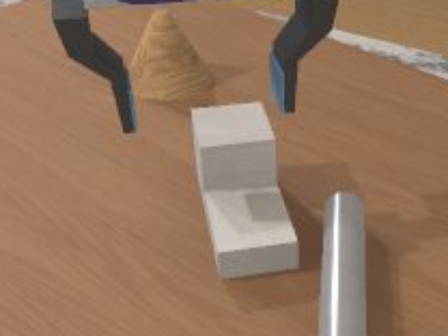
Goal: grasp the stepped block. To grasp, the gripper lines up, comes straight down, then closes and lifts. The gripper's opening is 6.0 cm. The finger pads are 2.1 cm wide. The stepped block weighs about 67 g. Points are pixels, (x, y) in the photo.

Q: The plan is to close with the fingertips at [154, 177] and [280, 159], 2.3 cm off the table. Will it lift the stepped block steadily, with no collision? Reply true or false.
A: true
